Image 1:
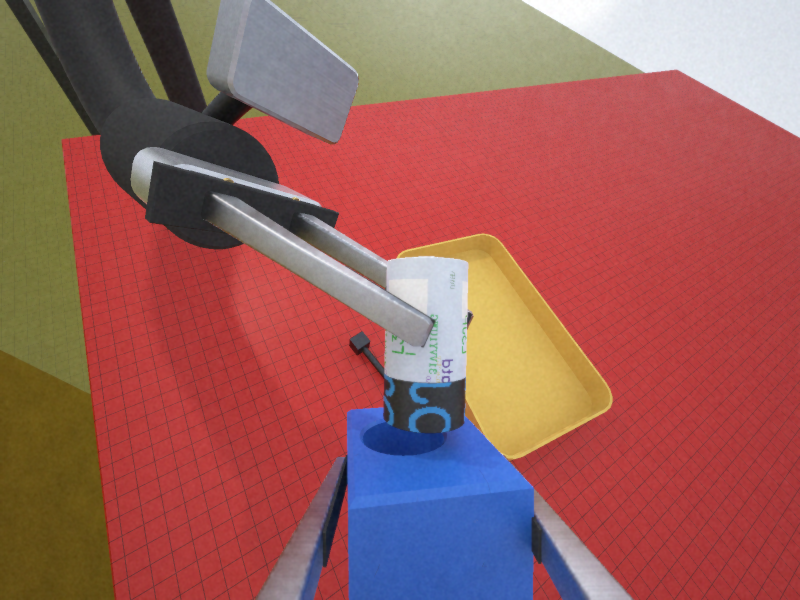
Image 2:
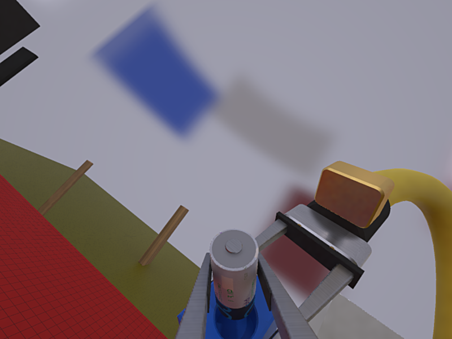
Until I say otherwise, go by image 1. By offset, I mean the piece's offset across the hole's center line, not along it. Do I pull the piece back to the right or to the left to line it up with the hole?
left
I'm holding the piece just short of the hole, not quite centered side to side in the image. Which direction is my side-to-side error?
Rightward.
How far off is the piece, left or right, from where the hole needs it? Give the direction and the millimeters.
6.7 mm right
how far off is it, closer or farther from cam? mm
closer, 4.0 mm
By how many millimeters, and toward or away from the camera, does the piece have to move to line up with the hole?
4.0 mm away from the camera.
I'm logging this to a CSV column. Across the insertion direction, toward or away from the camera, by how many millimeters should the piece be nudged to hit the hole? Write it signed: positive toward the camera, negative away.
-4.0
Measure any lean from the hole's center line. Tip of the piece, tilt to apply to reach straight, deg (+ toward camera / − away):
-3°
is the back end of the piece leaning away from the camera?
yes
